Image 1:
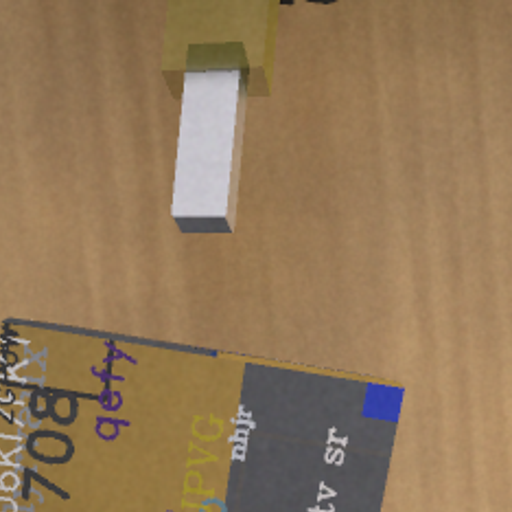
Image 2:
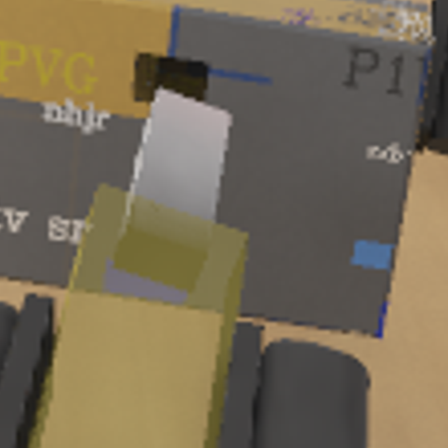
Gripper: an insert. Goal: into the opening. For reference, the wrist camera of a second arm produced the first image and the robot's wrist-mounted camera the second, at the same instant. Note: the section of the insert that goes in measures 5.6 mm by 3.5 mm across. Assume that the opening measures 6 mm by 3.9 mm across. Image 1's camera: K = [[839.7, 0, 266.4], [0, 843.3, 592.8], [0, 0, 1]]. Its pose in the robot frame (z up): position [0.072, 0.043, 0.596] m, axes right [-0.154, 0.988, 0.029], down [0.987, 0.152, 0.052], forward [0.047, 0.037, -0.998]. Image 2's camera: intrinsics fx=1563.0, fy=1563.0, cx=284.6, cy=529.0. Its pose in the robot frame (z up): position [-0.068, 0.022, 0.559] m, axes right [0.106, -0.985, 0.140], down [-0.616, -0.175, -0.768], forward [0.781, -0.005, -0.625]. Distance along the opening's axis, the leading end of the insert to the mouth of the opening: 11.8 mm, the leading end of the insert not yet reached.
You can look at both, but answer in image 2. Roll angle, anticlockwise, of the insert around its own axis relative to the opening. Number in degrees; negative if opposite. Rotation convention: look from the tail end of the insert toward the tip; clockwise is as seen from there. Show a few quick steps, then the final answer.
Across its tip, its midline runs from (151, 106) to (223, 132)
Matched to the opening, that would run from (150, 114) to (225, 124)
So it's rolled about 14° clockwise
=> -14
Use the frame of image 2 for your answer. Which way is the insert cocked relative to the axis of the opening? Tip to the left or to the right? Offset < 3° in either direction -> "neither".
neither
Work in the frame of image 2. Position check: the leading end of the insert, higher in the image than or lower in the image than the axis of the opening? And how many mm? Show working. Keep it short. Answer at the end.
Tip at (187, 119), opening at (170, 81)
Gap along the axis ≈ 11.8 mm
Pushed straight in, it lands at (206, 91)
Its miss has a component of 9.7 px toward the bottom of the picture
Scale that way ≈ 12.68 px/mm
Offset = 9.7 / 12.68 = 0.8 mm
=> 0.8 mm lower
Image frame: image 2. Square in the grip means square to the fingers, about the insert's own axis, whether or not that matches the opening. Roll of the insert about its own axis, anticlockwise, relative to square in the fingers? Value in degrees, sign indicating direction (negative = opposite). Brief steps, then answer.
Across its tip, its midline runs from (151, 106) to (223, 132)
Square in the fingers, that would run from (150, 114) to (225, 124)
So it's rolled about 14° clockwise
=> -14
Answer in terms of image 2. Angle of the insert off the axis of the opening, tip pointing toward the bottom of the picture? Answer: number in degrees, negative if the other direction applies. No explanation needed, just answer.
-20
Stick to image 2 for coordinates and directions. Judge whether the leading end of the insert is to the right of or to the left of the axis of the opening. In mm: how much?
2.9 mm right
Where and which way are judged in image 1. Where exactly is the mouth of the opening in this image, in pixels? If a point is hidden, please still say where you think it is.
(215, 351)
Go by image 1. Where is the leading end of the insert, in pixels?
(202, 225)
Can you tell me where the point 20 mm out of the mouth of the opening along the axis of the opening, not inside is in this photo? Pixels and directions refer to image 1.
(244, 139)
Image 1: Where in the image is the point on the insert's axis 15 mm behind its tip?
(216, 81)
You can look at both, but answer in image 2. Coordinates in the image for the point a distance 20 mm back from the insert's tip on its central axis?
(155, 280)
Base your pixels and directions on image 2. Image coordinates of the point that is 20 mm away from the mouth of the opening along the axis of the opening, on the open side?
(130, 129)
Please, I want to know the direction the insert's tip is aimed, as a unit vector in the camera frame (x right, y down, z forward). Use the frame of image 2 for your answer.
[0.06, -0.71, 0.70]
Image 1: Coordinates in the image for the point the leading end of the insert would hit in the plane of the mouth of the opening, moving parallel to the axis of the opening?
(187, 346)
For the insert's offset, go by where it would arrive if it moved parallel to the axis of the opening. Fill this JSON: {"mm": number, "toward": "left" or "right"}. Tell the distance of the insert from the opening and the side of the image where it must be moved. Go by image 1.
{"mm": 3.0, "toward": "right"}
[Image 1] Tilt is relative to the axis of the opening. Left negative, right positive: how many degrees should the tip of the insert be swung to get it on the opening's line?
-2°
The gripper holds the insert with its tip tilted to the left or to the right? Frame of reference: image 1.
The tip is tilted to the right.
